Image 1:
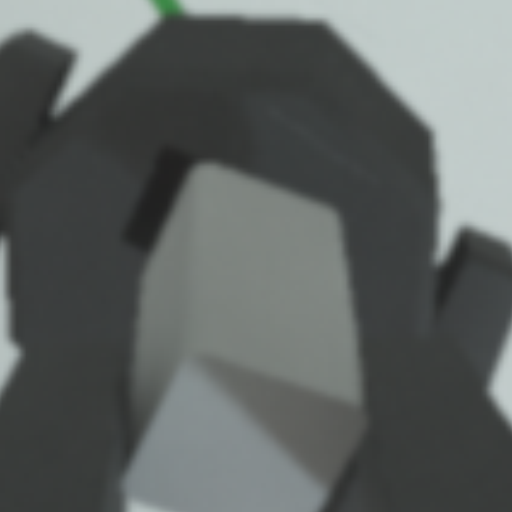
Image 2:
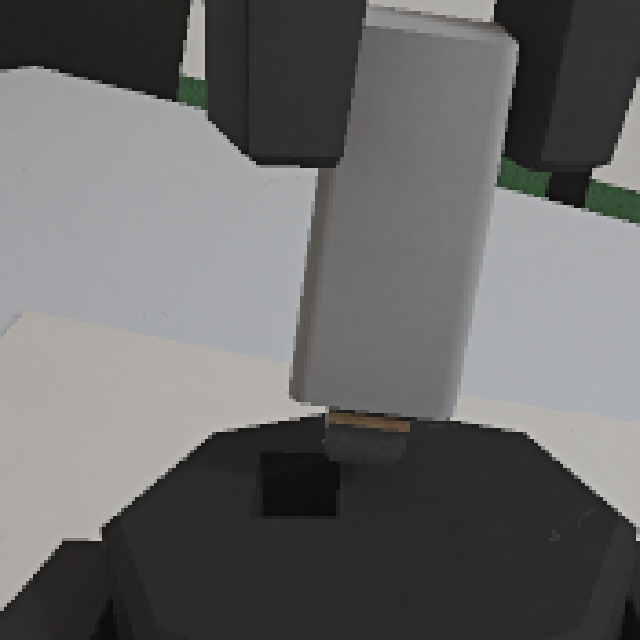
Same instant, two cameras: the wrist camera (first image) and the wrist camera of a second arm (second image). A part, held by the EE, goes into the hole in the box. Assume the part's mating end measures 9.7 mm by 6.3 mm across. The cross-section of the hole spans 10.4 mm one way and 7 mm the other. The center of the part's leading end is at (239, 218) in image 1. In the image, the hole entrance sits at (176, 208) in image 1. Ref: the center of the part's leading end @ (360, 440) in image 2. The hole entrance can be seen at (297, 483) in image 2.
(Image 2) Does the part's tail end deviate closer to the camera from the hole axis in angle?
yes
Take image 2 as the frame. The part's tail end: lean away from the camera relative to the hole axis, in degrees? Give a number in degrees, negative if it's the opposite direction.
-2
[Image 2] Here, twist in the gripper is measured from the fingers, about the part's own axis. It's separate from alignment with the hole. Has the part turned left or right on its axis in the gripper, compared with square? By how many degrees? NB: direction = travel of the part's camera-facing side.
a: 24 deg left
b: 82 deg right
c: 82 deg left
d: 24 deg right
a
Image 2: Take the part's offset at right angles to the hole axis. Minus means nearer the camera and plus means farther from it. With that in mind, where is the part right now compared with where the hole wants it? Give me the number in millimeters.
+2.4 mm
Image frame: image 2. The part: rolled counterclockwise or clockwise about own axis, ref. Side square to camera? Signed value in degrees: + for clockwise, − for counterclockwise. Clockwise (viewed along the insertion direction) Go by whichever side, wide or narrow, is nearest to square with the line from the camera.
-4
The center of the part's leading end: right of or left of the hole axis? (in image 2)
right
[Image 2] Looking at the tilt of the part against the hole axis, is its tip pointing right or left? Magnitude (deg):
left, 8 deg
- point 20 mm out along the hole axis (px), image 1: (136, 301)
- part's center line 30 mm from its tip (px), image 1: (242, 413)
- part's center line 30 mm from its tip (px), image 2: (416, 87)
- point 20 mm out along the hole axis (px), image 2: (290, 254)
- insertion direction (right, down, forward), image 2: [0.00, 0.96, 0.27]
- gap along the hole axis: 2.7 mm
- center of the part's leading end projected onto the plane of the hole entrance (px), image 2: (361, 467)
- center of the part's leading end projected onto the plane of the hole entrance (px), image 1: (242, 207)
